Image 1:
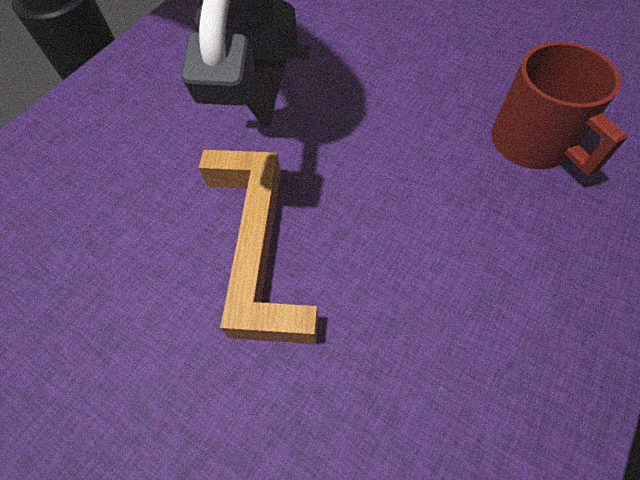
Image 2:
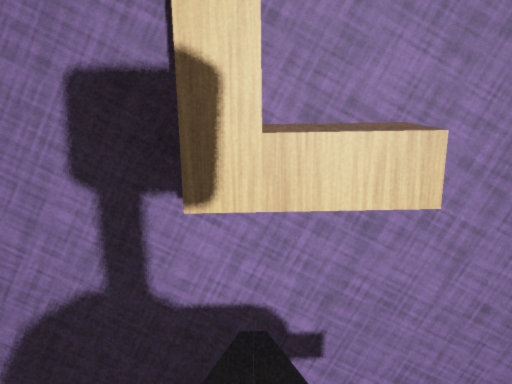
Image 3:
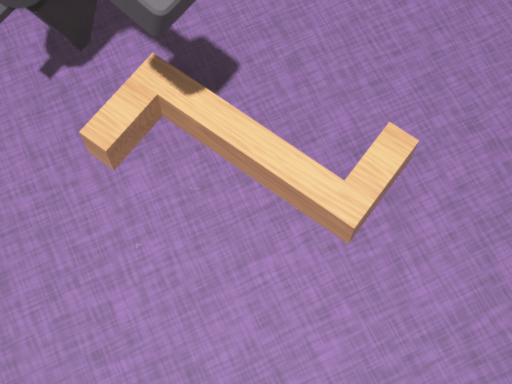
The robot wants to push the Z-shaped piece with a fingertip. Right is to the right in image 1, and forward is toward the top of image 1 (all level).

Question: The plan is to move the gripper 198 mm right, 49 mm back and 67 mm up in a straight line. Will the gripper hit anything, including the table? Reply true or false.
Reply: false
